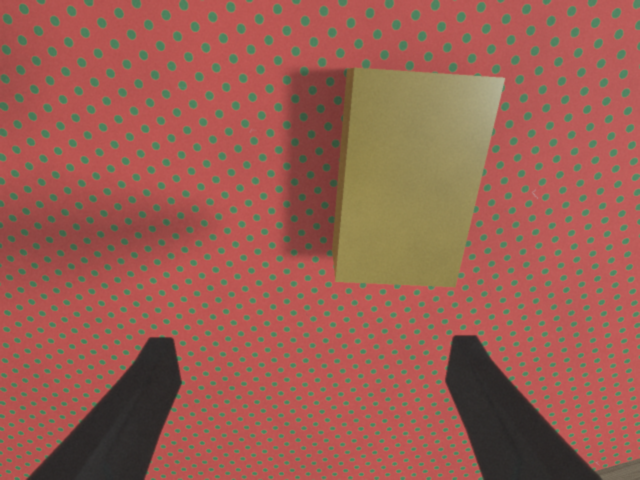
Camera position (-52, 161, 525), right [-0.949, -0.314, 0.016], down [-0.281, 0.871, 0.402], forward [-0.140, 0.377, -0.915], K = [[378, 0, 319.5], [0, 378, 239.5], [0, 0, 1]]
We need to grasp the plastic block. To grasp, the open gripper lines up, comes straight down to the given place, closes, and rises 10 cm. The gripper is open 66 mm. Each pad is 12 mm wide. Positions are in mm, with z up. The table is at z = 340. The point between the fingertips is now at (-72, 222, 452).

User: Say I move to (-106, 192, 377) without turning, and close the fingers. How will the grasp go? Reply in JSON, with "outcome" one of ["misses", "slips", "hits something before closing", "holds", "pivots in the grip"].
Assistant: {"outcome": "misses"}

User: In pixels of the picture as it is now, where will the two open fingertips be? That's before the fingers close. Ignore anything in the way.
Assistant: (334, 197) and (494, 197)

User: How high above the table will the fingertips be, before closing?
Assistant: 37 mm

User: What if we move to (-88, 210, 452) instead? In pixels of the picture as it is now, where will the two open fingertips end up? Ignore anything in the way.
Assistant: (252, 338) and (527, 336)
